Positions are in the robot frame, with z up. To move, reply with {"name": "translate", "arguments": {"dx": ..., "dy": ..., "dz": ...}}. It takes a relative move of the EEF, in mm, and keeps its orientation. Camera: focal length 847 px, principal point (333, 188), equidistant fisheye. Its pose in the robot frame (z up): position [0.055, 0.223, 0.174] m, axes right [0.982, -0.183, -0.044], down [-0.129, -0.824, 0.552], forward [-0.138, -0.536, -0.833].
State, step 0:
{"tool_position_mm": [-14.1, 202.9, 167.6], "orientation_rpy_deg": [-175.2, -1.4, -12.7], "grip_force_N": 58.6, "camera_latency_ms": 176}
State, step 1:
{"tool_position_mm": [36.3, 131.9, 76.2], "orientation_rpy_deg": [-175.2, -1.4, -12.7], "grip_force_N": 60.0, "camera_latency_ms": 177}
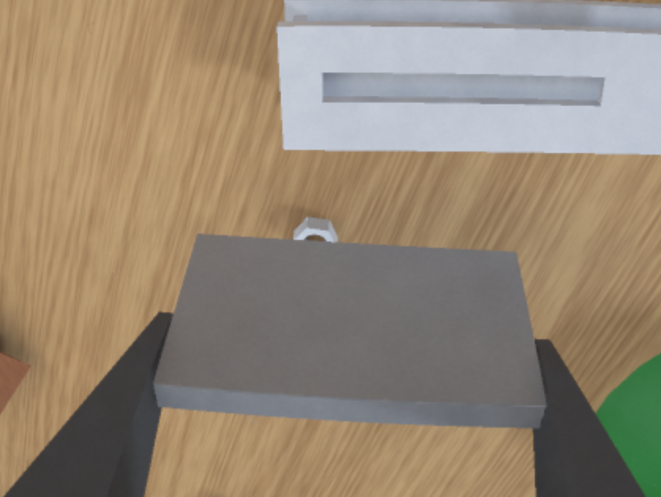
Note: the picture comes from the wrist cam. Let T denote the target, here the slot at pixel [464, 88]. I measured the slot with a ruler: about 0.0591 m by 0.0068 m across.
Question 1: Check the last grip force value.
60.0 N

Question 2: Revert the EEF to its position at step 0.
{"name": "translate", "arguments": {"dx": -50.4, "dy": 71.0, "dz": 91.4}}

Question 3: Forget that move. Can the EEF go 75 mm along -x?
{"name": "translate", "arguments": {"dx": -75.0, "dy": 0.0, "dz": 0.0}}
